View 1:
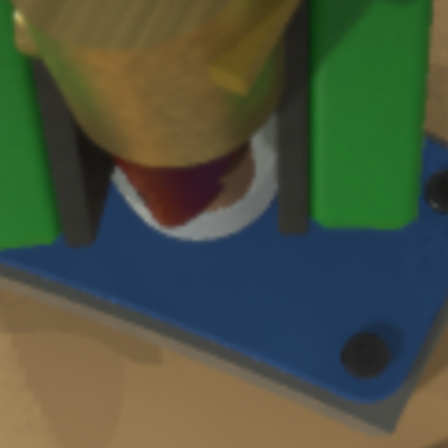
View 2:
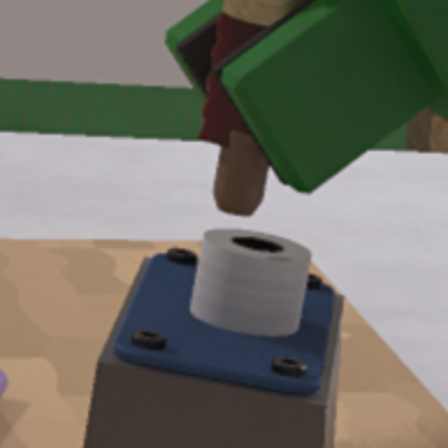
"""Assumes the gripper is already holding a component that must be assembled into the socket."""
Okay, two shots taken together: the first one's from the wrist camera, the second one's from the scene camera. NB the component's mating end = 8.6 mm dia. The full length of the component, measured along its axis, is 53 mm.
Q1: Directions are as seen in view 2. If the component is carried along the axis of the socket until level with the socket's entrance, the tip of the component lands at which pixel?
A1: [228, 246]

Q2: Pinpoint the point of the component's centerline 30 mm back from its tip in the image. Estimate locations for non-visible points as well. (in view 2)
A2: [267, 32]

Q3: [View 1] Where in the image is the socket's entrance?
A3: [190, 137]

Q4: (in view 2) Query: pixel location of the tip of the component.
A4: [235, 211]

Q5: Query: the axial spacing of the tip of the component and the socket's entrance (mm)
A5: 6.0 mm

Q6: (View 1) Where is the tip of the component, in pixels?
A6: [213, 177]

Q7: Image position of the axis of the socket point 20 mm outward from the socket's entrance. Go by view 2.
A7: [279, 128]

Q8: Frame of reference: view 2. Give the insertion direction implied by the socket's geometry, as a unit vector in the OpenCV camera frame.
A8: [-0.18, 0.93, 0.33]

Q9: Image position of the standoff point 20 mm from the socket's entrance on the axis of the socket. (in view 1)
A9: [167, 76]

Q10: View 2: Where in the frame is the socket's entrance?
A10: [257, 244]

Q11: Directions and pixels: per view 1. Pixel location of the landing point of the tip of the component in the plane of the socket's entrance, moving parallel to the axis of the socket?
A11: [217, 190]

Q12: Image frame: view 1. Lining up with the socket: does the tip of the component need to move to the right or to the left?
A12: left

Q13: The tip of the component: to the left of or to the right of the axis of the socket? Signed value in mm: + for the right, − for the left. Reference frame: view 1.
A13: 0.8

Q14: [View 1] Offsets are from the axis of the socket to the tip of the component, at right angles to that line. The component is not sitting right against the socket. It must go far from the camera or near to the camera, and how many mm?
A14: Far from the camera, by 6.9 mm.

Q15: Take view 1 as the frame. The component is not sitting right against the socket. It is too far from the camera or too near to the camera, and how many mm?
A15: Too near to the camera, by 6.9 mm.

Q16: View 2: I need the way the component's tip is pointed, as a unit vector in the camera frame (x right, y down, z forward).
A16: [-0.18, 0.93, 0.33]
